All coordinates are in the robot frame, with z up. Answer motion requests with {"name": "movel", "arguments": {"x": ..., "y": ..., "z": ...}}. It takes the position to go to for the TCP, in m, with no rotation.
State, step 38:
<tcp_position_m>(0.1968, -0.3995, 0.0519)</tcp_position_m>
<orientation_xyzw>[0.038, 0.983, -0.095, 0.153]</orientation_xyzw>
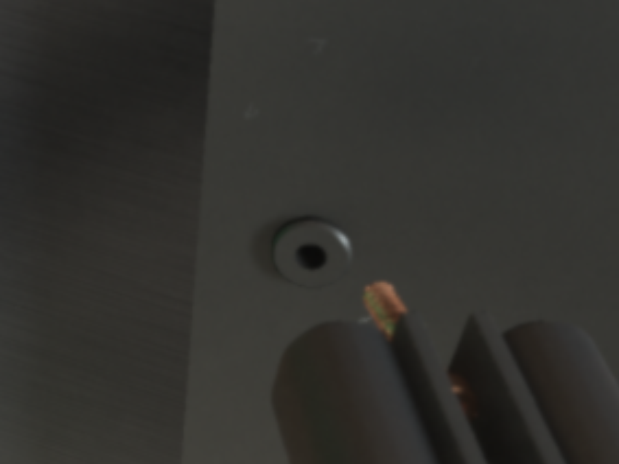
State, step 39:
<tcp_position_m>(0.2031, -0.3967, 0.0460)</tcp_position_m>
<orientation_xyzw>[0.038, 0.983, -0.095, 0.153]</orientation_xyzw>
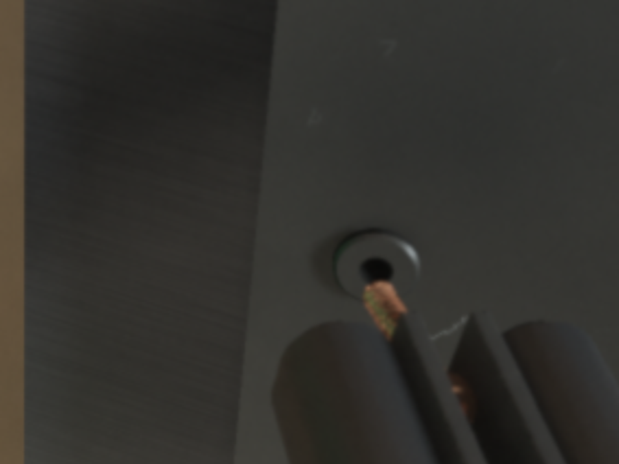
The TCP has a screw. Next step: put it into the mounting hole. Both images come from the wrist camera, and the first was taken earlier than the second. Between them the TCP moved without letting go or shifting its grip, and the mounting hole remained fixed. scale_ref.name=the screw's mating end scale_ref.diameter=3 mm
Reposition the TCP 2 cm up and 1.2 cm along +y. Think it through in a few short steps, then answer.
Now at (0.2031, -0.3967, 0.0460)
Move by (0.0000, 0.0120, 0.0200)
x: 0.2031 + 0.0000 = 0.2031
y: -0.3967 + 0.0120 = -0.3847
z: 0.0460 + 0.0200 = 0.0660
Final answer: {"name": "movel", "arguments": {"x": 0.2031, "y": -0.3847, "z": 0.0660}}
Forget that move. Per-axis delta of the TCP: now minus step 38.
(0.0063, 0.0028, -0.0059)
